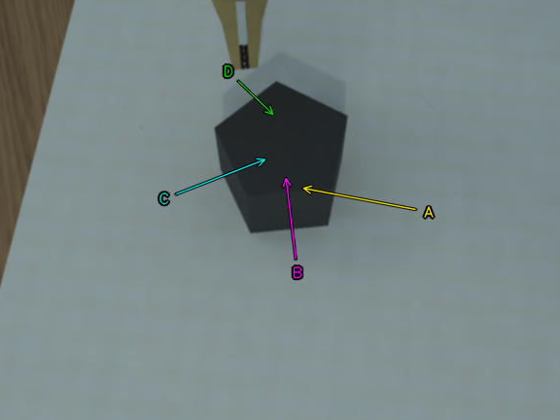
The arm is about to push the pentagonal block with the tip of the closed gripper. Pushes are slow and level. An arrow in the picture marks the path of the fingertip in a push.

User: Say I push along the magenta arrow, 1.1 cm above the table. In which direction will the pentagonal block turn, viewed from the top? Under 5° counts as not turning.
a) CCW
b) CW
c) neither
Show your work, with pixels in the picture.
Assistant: The push goes from [295, 259] to [286, 178].
In the picture, it goes mostly up.
The center of mass is at [283, 162]. Projected to the push's height, it's at [283, 172].
The push's line passes through the center of mass.
Pushing up, through the center of mass, slides it with almost no turn.
Answer: c
